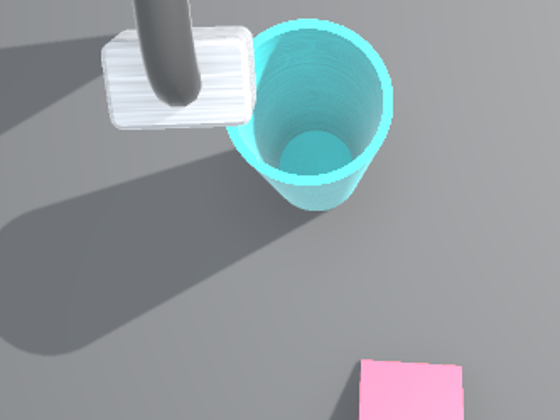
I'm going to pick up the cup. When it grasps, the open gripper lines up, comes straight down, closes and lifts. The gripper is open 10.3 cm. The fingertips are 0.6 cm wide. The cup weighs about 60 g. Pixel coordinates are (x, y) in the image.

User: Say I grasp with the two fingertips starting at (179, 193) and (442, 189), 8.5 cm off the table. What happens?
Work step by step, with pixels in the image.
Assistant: Way in: clear.
The fingers overlap it by 2.9 cm from their tips.
They meet a corner or a slope.
That's too steep for friction to hold.
Answer: It slips out as the fingers close.
